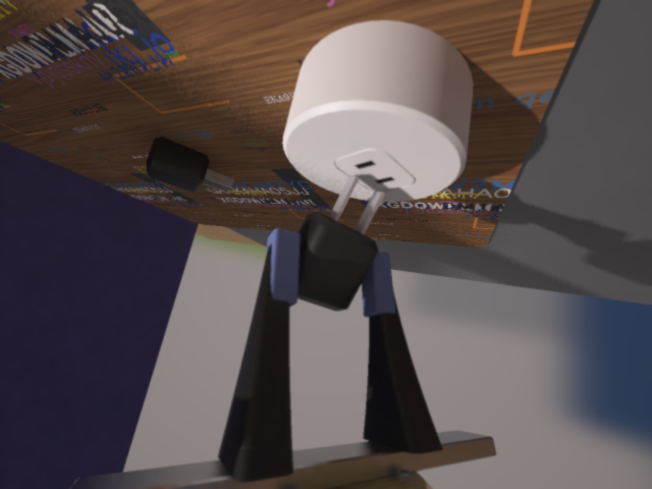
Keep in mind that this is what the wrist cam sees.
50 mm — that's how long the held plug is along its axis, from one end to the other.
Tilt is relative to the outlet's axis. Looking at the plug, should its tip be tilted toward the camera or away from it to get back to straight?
away
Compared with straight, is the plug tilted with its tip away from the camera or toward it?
It's tilted with its tip toward the camera.
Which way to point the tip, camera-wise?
Away from the camera.
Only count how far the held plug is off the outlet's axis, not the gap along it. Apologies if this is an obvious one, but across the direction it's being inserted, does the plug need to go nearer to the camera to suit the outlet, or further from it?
nearer
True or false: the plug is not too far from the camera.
False
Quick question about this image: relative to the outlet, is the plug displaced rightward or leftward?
It's displaced leftward.
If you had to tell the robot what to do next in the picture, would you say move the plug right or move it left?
I'd say move it right.
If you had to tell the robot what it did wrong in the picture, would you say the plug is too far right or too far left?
I'd say it's too far left.
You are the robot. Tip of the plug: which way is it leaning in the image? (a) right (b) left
a
